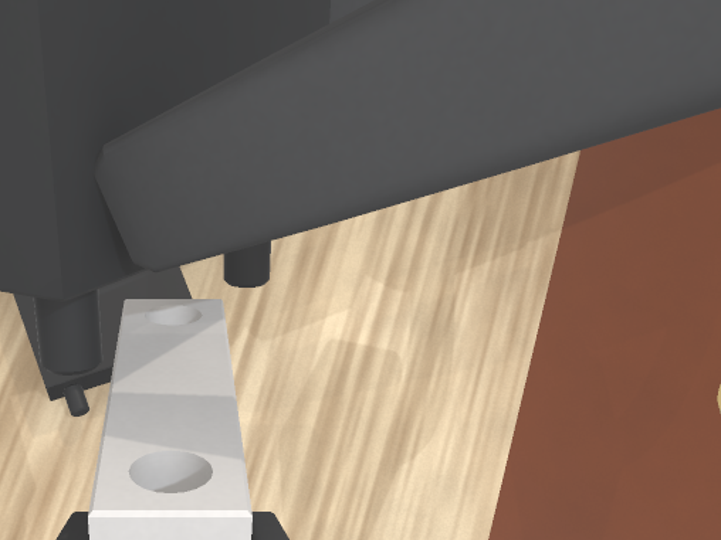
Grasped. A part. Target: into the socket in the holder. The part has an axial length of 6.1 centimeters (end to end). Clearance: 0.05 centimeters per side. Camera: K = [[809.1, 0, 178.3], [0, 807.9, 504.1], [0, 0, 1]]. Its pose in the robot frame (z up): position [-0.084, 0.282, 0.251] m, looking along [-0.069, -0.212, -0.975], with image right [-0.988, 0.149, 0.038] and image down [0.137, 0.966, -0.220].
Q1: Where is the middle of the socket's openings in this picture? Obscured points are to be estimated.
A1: [172, 378]

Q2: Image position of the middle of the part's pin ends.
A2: [171, 318]

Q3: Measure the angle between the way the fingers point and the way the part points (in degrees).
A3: 68.5 degrees

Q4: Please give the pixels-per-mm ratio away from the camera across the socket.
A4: 3.7

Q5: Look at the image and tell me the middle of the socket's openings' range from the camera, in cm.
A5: 9.3 cm

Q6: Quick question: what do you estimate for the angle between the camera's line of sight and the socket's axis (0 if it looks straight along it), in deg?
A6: 65.8 degrees

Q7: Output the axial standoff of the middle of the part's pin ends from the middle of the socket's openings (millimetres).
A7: 1.3 mm

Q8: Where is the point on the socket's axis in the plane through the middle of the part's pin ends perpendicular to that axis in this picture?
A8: [172, 367]

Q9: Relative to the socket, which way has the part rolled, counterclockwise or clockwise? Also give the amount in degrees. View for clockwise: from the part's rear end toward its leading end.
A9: clockwise, 31.8 degrees

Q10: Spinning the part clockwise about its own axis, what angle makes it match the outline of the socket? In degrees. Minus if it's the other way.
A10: -31.8

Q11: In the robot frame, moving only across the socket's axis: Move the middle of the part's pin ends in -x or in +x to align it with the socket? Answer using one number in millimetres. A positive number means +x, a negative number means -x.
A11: 1.9

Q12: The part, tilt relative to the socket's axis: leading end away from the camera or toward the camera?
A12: toward

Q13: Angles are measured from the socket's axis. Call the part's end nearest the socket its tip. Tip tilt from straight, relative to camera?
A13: 3.6° toward the camera.

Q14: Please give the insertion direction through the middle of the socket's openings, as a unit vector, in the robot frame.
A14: [0.08, 0.69, -0.72]

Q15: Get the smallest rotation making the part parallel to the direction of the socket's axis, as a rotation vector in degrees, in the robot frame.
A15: [-4, 0, -1]

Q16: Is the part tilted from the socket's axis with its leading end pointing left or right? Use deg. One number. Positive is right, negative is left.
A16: 0.9

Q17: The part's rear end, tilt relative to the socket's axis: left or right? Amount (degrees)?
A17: left, 0.9 degrees

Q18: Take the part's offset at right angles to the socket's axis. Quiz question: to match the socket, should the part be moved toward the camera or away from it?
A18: Toward it

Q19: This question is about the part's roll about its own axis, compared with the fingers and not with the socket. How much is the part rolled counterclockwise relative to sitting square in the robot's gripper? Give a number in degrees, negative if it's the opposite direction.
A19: -30.8

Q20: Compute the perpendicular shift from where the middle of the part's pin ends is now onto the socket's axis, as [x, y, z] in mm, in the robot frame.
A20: [1.9, 11.1, 11.0]
